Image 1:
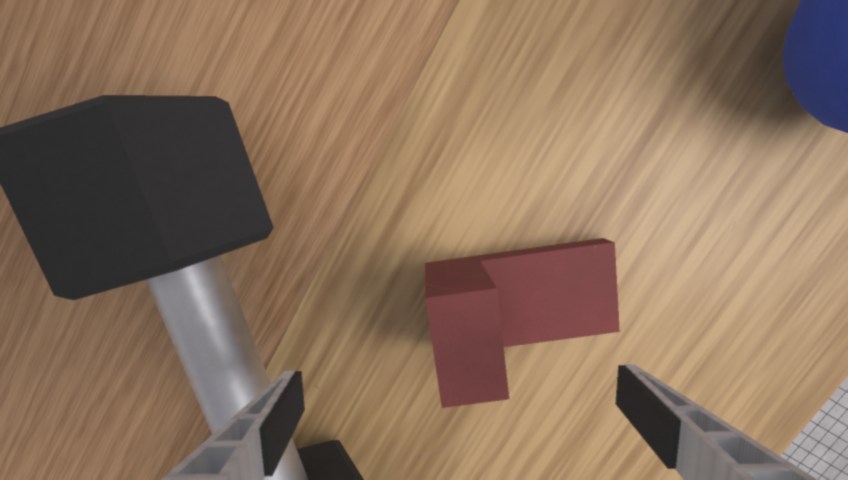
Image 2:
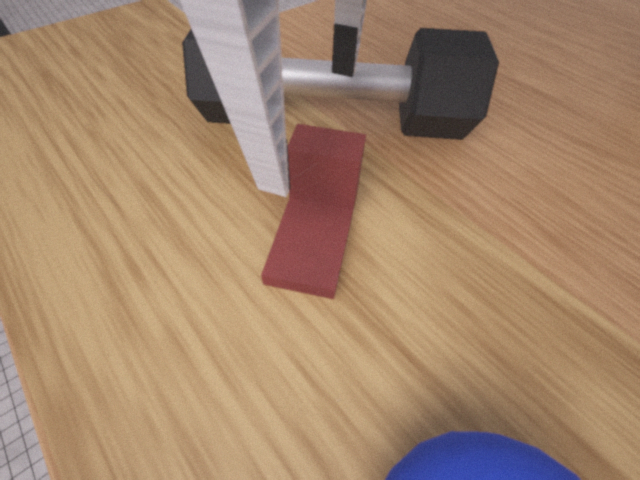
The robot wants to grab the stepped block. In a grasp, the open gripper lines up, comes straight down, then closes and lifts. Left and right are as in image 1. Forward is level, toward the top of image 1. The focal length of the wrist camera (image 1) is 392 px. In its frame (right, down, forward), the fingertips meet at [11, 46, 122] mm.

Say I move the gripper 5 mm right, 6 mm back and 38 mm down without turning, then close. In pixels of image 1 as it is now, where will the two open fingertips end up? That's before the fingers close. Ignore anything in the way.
[344, 352] and [581, 347]

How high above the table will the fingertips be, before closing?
16 mm

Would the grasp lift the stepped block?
Yes

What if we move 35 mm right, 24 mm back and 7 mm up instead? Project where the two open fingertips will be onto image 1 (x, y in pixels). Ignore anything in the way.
[416, 474] and [735, 468]

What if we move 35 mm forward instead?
[297, 281] and [626, 274]

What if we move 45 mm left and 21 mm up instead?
[104, 435] and [478, 428]

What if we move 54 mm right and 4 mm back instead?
[478, 401] and [788, 395]

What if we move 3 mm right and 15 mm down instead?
[325, 366] and [603, 360]

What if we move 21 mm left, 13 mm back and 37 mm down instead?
[282, 369] and [519, 364]
